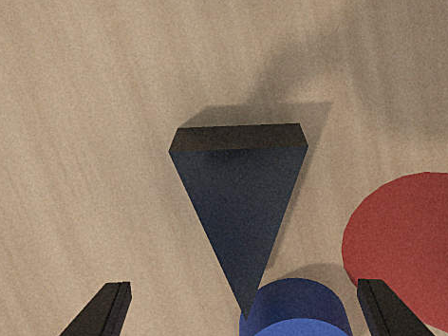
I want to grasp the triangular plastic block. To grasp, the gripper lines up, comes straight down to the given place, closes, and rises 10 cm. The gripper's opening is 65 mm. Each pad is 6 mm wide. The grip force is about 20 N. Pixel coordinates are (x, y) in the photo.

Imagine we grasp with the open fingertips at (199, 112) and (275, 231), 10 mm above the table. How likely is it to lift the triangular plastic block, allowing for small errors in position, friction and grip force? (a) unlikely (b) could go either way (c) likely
b
